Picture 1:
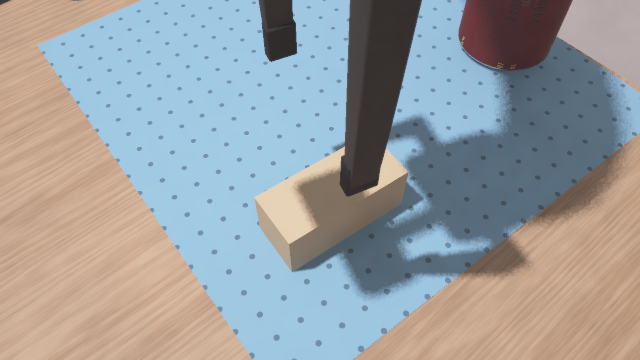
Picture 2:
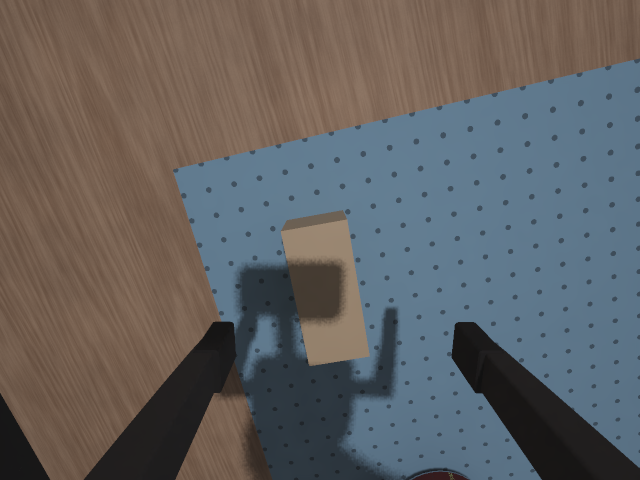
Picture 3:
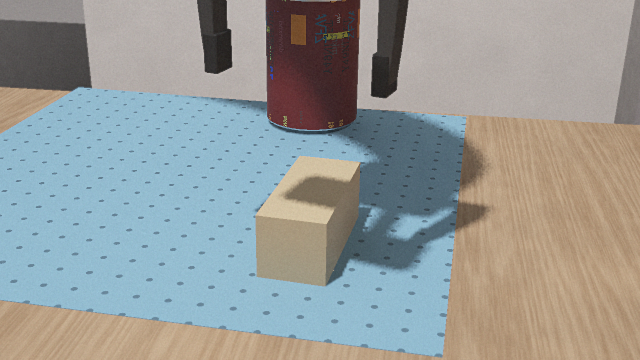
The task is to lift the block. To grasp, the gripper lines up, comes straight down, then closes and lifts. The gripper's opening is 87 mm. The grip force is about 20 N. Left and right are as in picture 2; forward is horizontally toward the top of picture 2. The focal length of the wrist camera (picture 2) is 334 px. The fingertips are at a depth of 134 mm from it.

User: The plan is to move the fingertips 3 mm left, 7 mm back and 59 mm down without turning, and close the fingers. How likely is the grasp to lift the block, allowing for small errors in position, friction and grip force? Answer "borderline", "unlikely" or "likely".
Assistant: unlikely

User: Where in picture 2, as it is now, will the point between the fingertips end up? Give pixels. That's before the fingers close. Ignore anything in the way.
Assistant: (331, 297)

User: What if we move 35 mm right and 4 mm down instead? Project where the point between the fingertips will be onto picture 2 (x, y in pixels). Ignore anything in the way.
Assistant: (427, 334)

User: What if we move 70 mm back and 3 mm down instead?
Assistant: (341, 476)

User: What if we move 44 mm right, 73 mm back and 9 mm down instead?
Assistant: (432, 467)

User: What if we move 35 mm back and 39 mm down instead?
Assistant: (337, 360)
